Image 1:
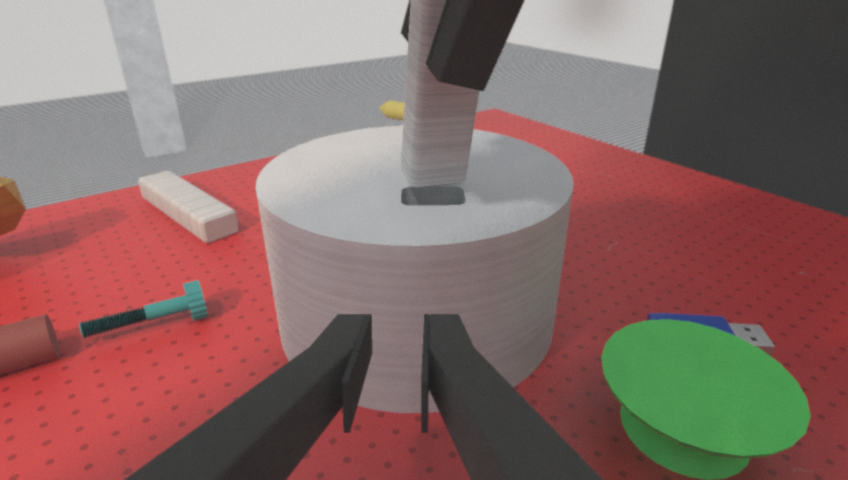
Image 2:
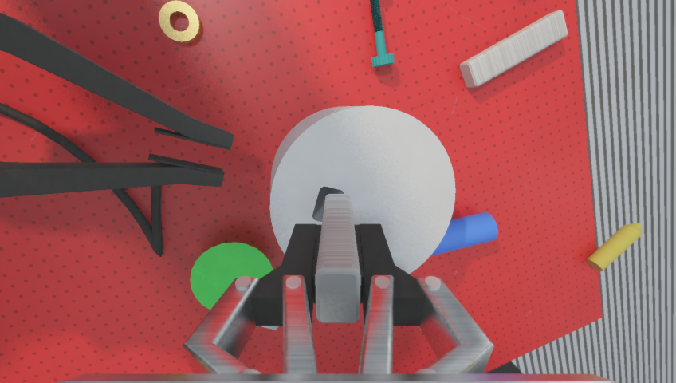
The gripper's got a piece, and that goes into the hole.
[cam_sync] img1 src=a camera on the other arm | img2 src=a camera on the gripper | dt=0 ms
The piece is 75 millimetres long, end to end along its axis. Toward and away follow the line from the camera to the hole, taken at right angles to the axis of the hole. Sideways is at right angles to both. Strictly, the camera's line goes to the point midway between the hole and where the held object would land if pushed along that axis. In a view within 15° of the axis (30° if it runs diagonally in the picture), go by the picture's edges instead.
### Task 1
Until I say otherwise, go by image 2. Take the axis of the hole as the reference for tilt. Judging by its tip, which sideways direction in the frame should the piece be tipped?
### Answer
Left
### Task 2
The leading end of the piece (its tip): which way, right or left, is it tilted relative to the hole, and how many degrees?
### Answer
Right, 11°
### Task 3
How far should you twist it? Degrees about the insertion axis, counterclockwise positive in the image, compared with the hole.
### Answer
-16
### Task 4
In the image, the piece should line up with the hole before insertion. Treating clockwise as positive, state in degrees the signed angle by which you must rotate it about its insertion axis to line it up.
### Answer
+16°
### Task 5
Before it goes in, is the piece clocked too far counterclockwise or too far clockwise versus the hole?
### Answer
counterclockwise
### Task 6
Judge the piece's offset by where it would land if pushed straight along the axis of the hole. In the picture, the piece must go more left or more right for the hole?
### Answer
More left
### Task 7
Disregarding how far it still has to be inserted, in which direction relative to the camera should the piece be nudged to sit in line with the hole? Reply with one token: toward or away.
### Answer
toward
